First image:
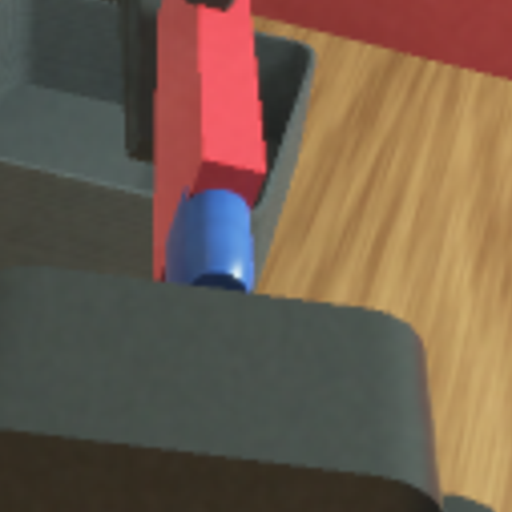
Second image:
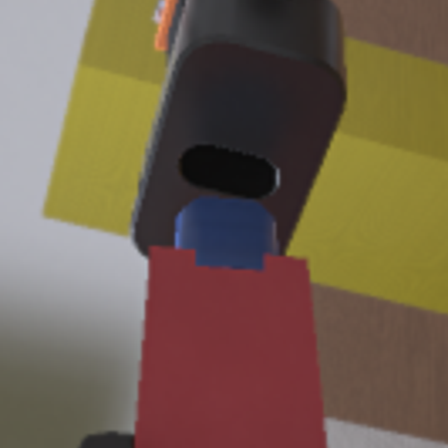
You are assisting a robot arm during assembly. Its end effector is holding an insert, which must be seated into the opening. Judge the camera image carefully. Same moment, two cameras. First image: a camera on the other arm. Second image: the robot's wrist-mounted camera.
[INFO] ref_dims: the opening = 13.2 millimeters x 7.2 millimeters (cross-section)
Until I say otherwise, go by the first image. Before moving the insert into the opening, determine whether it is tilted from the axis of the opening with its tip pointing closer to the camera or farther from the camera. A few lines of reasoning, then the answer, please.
Tip at [209, 314]
50 mm back along its center line: [200, 38]
If it were straight, that would be at [228, 23]
The difference has a component of 16.9 px farther from the camera
At about 6.95 px/mm, that's 16.9 / 6.95 = 2.4 mm
Its back end leans asin(2.4 / 50) = 3° that way, so its tip points closer to the camera
Answer: closer
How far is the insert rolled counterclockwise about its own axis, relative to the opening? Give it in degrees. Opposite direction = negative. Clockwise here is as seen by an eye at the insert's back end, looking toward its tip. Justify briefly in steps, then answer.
Across its tip, its midline runs from [180, 308] to [238, 320]
Matched to the opening, that would run from [179, 312] to [239, 317]
So it's rolled about 9° counterclockwise
Answer: 9
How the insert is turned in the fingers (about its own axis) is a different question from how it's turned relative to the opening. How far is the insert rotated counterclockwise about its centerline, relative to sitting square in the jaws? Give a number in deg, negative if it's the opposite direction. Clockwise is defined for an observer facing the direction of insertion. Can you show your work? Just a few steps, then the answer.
Across its tip, its midline runs from [180, 308] to [238, 320]
Square in the fingers, that would run from [180, 308] to [238, 320]
So it's rolled about 0°
Answer: 0
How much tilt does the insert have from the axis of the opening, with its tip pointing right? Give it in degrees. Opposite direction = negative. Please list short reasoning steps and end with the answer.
Tip at [209, 314]
50 mm back along its center line: [200, 38]
If it were straight, that would be at [228, 23]
The difference has a component of 27.1 px left
At about 8.19 px/mm, that's 27.1 / 8.19 = 3.3 mm
Its back end leans asin(3.3 / 50) = 4° that way, so its tip points right
Answer: 4
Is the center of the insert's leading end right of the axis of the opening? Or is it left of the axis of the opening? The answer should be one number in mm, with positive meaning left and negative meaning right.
-1.1
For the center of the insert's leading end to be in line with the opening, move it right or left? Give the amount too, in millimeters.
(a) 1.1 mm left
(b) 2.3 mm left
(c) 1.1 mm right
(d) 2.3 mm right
a
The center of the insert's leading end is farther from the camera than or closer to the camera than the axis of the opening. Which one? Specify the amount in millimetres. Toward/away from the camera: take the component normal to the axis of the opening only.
0.5 mm farther
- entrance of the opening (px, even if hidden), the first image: [192, 369]
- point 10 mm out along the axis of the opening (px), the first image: [199, 289]
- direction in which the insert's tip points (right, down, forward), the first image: [0.01, 0.59, -0.80]
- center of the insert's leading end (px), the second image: [226, 216]
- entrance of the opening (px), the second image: [228, 173]
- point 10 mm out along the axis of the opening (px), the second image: [223, 222]
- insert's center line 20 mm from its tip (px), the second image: [227, 324]
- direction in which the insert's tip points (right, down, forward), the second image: [-0.02, -0.58, 0.81]
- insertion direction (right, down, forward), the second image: [0.05, -0.62, 0.79]
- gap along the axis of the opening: 7.3 mm
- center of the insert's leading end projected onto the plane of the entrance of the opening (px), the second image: [229, 180]
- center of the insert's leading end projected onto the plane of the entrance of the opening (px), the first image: [205, 374]
